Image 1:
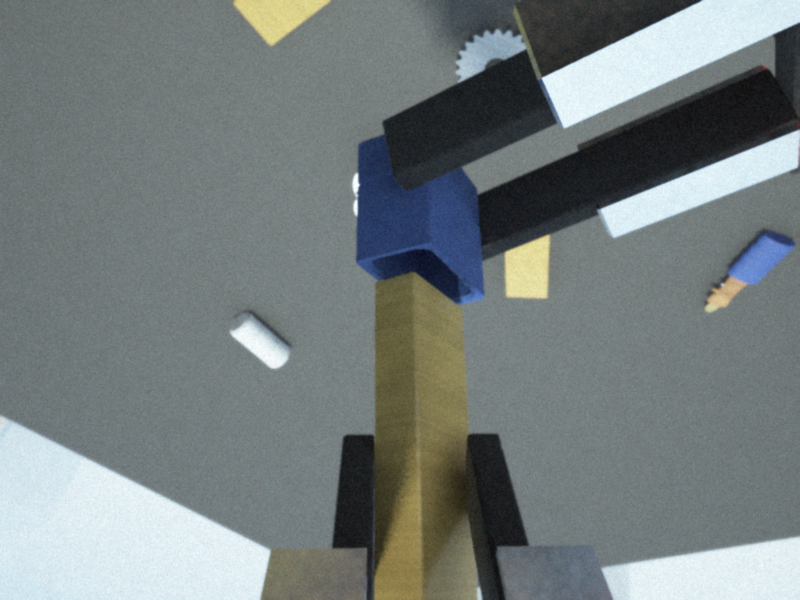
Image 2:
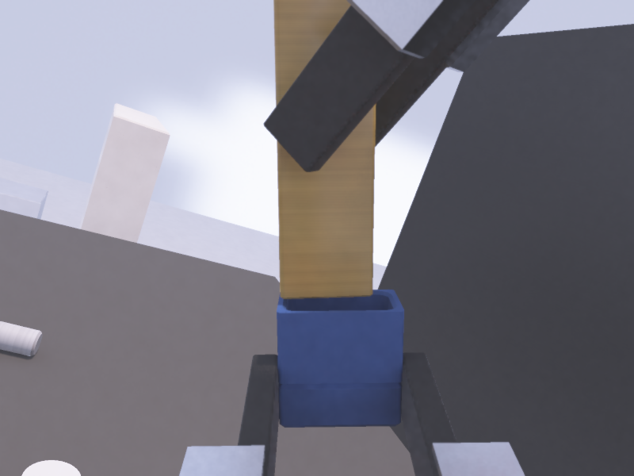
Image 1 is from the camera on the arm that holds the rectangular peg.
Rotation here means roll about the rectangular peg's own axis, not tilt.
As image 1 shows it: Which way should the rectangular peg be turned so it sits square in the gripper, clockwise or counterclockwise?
clockwise
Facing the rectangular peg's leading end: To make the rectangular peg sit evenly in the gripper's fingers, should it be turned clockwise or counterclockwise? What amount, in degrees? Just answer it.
counterclockwise, 32°
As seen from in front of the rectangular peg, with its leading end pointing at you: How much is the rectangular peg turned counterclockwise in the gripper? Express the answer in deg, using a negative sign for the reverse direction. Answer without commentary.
-32
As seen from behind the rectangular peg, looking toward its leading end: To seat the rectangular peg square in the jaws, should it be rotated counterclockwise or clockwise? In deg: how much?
clockwise, 32°
